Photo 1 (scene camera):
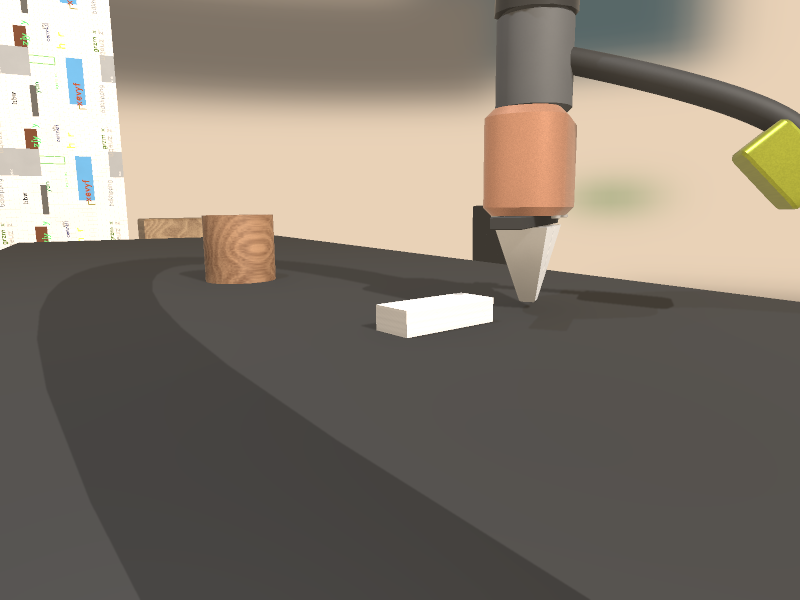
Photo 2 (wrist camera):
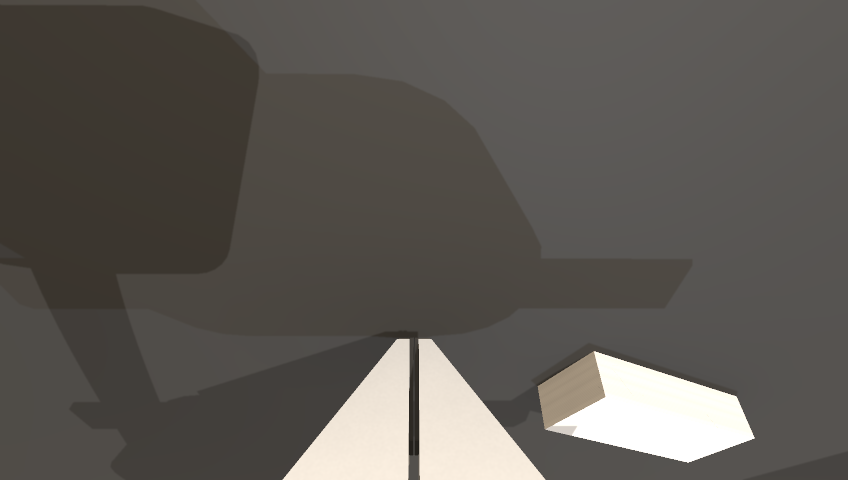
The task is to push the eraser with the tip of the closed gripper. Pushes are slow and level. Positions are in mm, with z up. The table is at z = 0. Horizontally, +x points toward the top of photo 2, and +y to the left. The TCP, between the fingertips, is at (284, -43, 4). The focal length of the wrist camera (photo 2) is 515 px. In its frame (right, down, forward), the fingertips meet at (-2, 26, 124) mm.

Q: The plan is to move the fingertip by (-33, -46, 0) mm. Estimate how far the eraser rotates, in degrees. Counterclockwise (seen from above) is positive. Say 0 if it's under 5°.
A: 14

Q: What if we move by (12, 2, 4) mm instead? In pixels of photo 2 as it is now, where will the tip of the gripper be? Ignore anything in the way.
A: (405, 335)
